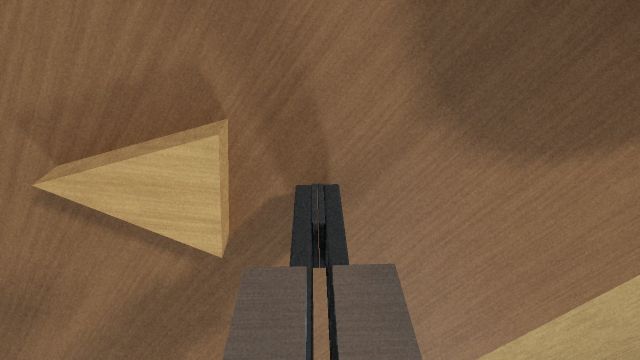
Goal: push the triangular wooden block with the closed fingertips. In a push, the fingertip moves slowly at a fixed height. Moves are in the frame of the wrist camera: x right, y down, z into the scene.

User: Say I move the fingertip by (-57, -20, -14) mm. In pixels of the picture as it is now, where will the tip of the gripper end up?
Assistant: (157, 154)

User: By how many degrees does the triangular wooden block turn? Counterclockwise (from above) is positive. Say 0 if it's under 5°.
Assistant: 23
